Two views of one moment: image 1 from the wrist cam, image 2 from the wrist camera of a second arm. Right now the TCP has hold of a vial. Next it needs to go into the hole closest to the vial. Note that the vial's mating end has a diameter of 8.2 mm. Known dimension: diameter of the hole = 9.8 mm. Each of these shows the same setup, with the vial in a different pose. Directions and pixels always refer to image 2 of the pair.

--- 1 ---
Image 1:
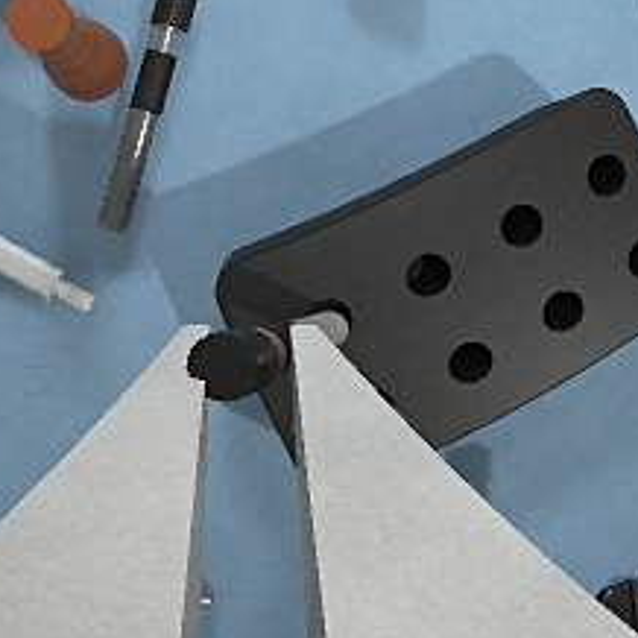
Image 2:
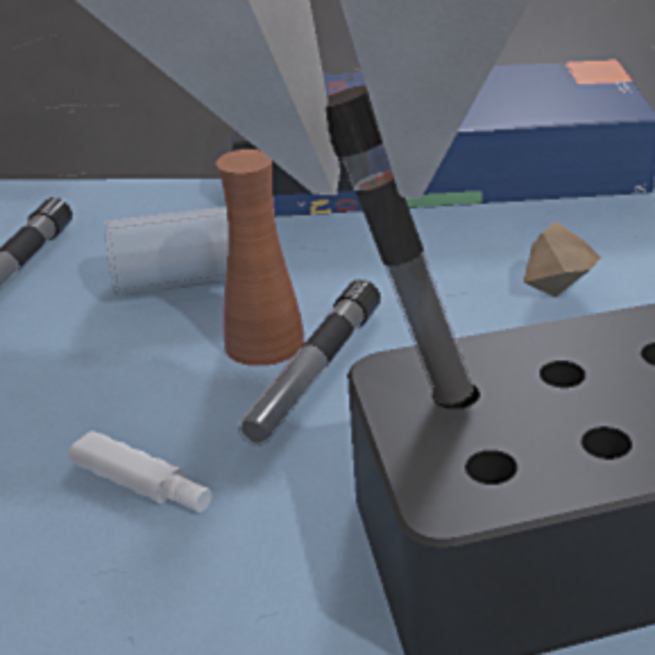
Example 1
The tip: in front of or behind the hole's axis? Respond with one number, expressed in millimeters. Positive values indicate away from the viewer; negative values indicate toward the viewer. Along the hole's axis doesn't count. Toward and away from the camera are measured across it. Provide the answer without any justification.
-1.7
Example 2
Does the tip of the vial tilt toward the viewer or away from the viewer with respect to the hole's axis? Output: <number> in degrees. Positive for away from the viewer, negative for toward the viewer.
-7.3
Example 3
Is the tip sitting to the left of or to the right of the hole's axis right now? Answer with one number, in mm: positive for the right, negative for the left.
-0.2
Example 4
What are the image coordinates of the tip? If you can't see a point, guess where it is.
(455, 393)

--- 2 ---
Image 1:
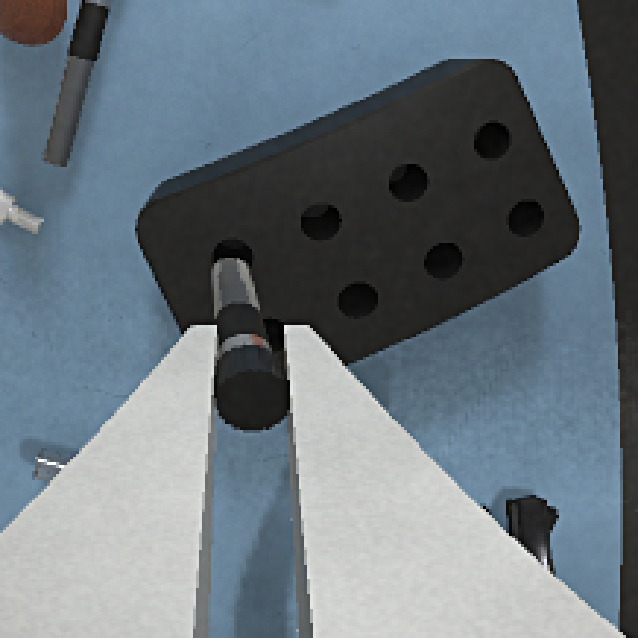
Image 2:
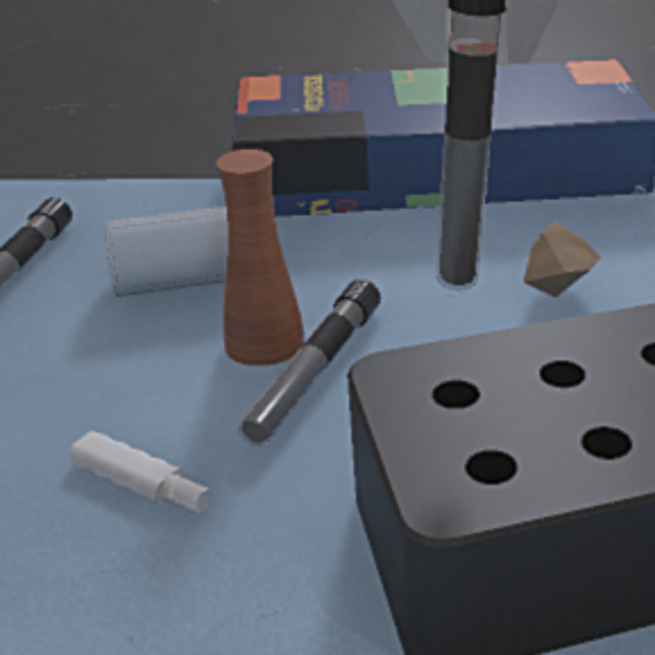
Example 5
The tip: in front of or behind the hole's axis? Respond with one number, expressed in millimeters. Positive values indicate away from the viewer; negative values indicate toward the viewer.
2.9
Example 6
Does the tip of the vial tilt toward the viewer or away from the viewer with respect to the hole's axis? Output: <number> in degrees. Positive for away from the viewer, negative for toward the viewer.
0.8
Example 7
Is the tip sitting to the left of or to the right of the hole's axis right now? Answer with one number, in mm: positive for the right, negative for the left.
0.4
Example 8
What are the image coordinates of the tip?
(456, 280)

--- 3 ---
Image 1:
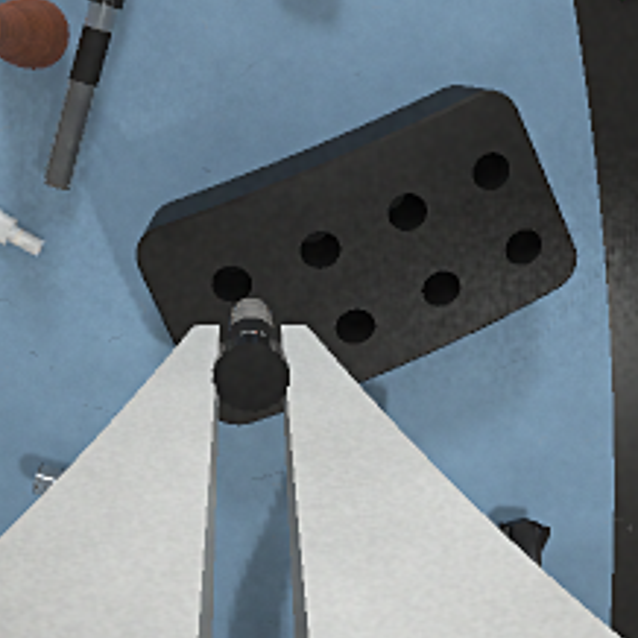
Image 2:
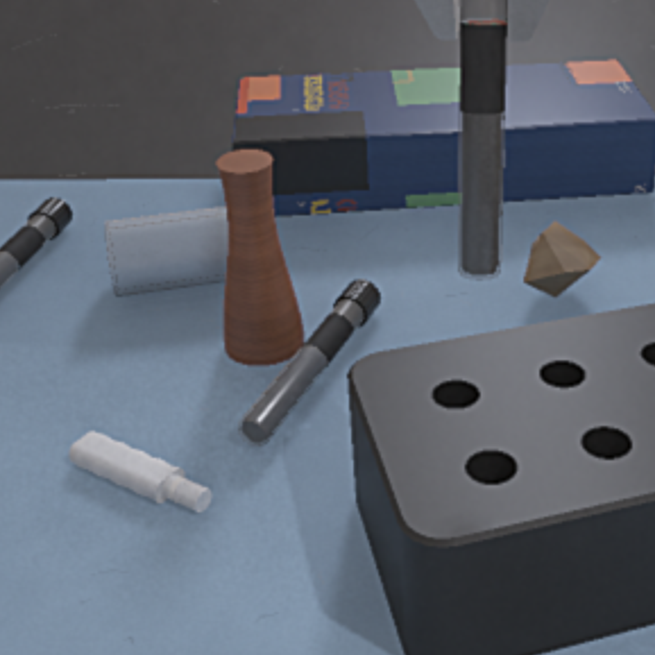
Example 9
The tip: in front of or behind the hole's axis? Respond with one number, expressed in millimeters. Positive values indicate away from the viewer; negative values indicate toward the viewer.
0.8
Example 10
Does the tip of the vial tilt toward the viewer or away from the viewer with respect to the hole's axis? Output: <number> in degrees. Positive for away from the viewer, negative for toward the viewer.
-11.4
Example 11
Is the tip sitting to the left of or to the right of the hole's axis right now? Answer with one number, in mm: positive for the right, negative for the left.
4.6
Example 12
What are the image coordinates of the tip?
(479, 273)

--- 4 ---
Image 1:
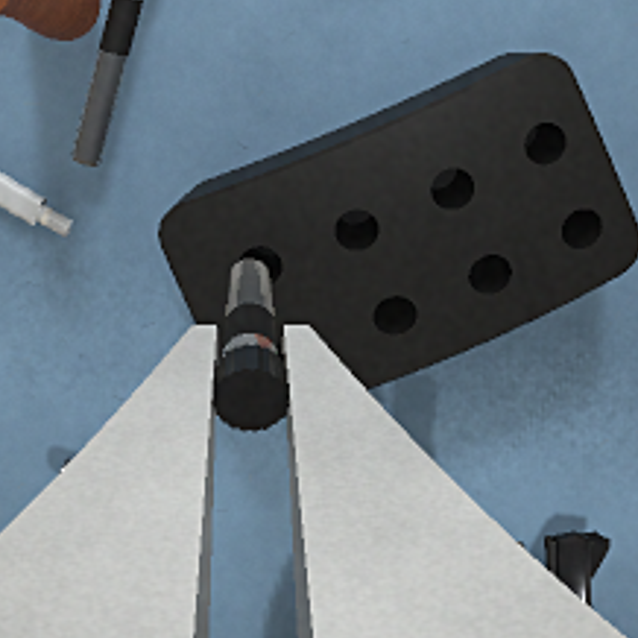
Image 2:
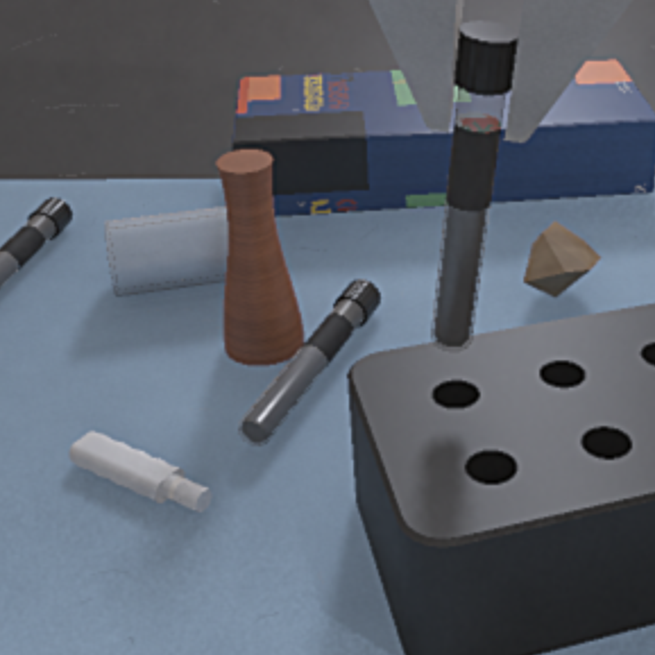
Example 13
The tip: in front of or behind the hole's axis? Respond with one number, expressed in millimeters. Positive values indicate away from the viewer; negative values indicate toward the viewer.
1.4
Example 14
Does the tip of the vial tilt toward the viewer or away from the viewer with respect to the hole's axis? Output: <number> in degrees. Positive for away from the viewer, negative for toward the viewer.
0.7
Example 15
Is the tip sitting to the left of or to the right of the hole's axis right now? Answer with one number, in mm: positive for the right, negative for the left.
-0.9
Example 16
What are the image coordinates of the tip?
(450, 341)

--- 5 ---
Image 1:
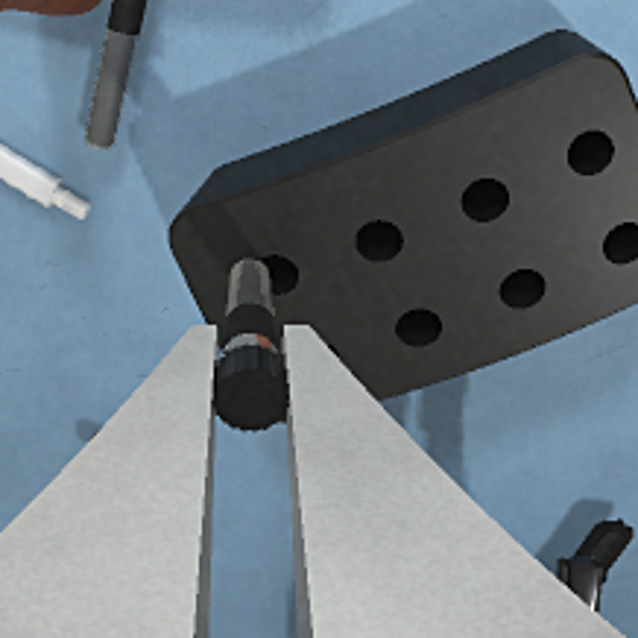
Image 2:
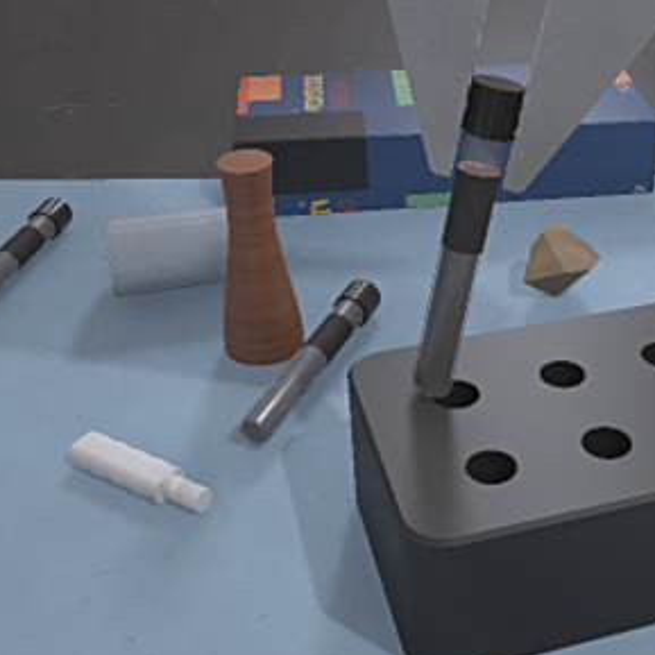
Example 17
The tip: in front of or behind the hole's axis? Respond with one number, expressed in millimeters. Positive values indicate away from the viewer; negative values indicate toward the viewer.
0.7
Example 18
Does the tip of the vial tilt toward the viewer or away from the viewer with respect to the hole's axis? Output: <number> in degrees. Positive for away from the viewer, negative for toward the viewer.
-7.9
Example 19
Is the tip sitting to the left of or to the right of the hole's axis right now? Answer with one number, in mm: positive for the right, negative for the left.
-5.2
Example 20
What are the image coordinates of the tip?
(429, 388)
